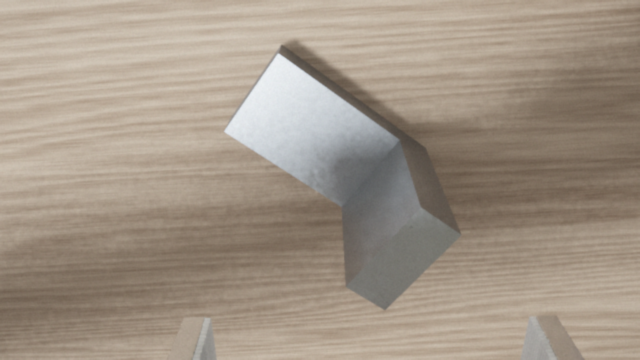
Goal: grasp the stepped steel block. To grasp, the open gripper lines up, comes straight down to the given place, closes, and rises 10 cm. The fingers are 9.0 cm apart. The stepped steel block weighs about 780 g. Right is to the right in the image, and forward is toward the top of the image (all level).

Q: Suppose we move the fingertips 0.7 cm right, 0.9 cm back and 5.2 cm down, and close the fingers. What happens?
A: It swings in the fingers, since they grip too far from its center of mass.
